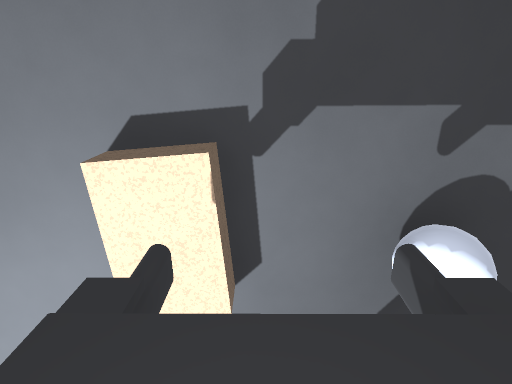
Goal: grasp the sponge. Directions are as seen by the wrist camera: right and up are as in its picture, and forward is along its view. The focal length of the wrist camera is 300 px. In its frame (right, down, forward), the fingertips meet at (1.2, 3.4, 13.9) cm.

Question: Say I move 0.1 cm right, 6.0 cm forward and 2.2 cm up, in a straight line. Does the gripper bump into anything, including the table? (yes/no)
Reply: yes

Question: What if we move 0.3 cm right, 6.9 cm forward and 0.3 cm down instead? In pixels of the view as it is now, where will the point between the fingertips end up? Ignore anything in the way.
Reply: (278, 245)

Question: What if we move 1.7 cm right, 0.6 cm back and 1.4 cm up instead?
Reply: (321, 237)
